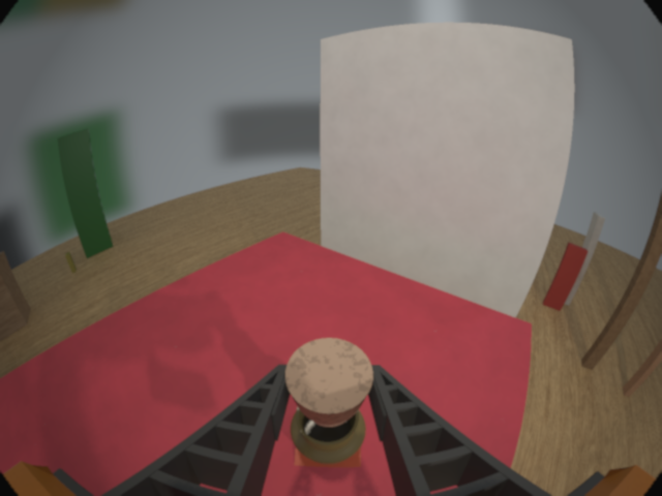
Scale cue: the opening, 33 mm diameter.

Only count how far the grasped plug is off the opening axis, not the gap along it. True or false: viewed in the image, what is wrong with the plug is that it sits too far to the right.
True
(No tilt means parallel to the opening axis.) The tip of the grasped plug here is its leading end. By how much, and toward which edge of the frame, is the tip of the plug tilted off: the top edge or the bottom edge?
4° toward the bottom edge
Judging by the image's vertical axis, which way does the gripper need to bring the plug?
Down
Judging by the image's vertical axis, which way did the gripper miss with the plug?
Up
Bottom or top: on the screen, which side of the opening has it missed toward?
top
